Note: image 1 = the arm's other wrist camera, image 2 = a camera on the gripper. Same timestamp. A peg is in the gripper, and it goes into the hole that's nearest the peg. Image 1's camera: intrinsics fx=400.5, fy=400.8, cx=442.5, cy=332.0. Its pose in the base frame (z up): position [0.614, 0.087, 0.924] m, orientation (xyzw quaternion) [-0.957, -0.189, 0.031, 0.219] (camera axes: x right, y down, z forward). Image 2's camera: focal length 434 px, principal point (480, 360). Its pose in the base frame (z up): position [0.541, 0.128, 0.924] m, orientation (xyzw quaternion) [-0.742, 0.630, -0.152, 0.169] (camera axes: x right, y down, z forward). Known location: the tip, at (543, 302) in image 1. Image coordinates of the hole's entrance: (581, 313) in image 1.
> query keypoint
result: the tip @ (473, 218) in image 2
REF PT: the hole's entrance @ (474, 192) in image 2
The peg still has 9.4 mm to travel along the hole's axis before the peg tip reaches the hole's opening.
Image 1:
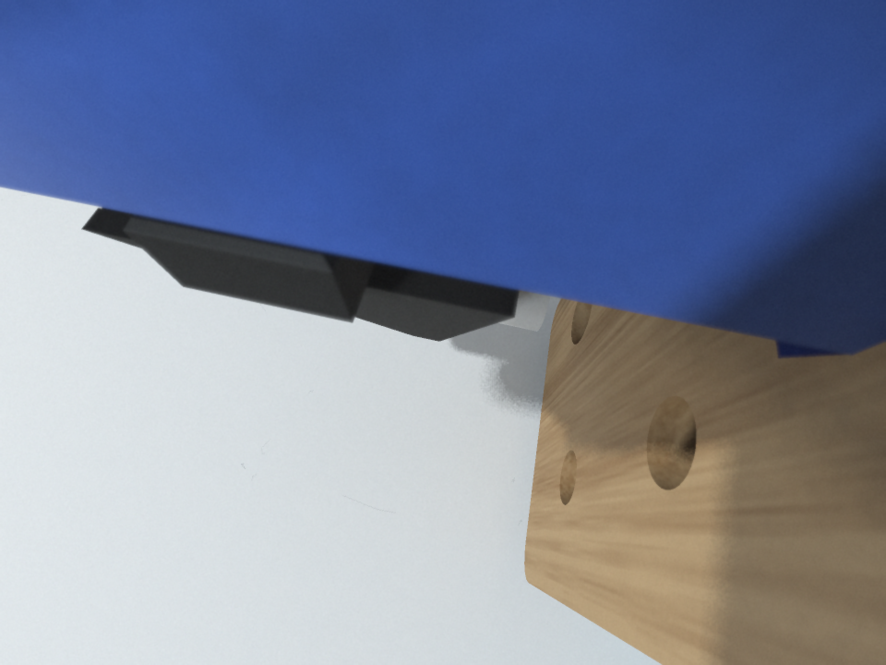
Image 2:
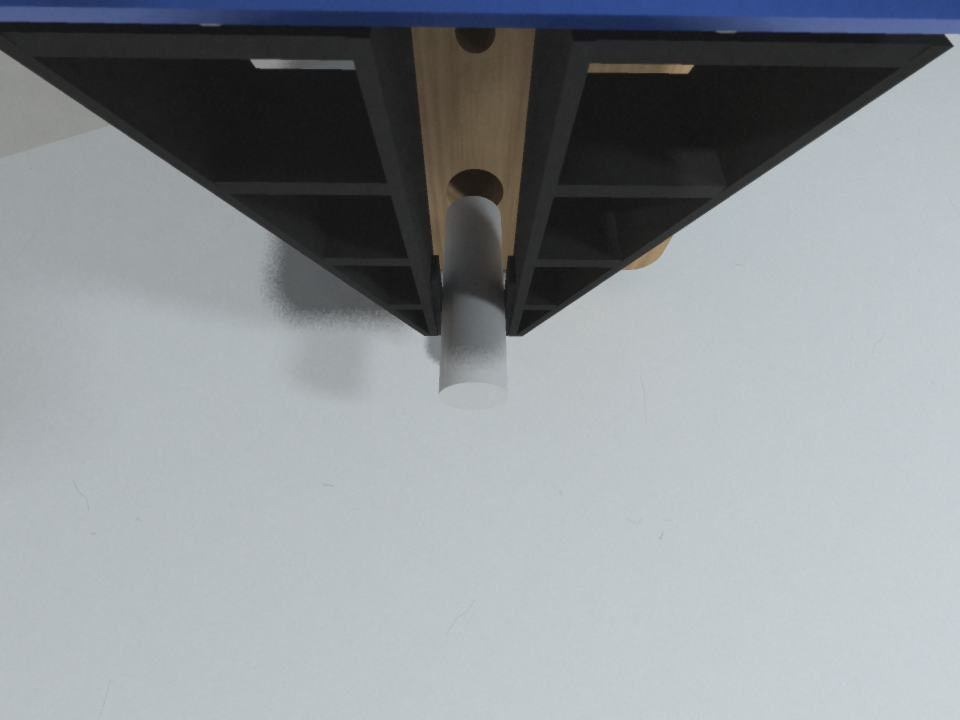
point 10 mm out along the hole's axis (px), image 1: (539, 305)
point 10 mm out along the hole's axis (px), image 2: (474, 221)
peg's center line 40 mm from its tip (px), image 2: (473, 358)
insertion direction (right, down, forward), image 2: [0.00, -0.90, 0.44]
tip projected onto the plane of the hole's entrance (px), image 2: (473, 190)
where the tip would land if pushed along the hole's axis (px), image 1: (582, 310)
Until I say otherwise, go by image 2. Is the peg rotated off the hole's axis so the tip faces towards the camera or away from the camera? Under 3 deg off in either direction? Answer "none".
none
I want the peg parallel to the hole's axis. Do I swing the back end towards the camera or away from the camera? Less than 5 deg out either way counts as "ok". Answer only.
ok
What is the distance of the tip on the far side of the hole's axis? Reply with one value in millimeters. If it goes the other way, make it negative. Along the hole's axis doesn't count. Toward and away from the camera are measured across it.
-1
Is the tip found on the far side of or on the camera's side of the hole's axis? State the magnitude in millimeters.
camera's side, 1 mm
